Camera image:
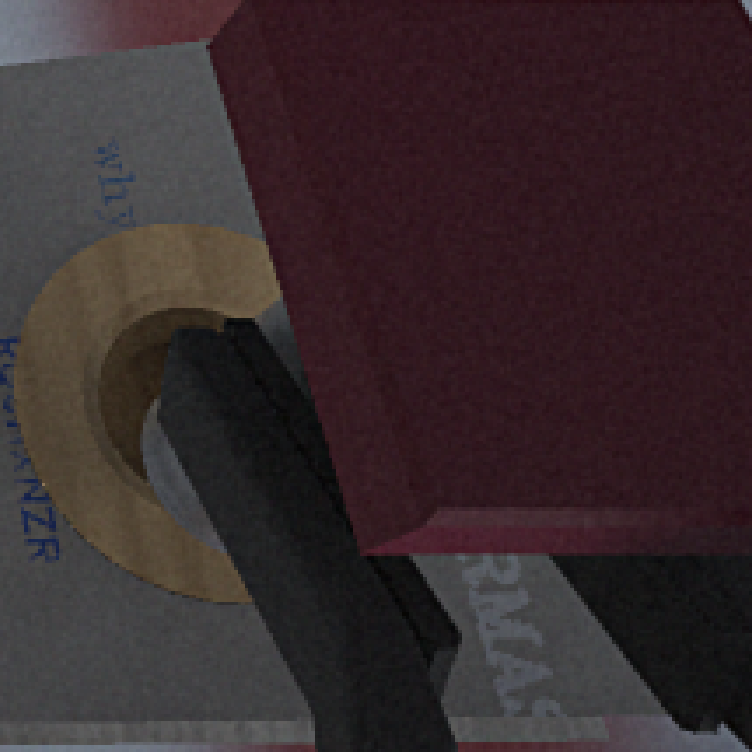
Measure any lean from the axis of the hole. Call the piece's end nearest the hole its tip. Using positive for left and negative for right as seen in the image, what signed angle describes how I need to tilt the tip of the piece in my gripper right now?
-19.0°

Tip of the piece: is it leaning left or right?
Left.

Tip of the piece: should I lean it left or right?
Right.

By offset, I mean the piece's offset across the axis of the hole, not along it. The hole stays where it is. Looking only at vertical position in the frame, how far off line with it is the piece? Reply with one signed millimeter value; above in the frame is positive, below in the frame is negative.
-4.7 mm

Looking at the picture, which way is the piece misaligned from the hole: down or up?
Down

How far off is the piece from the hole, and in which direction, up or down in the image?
4.7 mm down

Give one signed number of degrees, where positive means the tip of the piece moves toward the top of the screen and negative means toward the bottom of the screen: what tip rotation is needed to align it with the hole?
7.2

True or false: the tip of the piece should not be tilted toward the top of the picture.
False

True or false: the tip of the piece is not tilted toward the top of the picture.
True
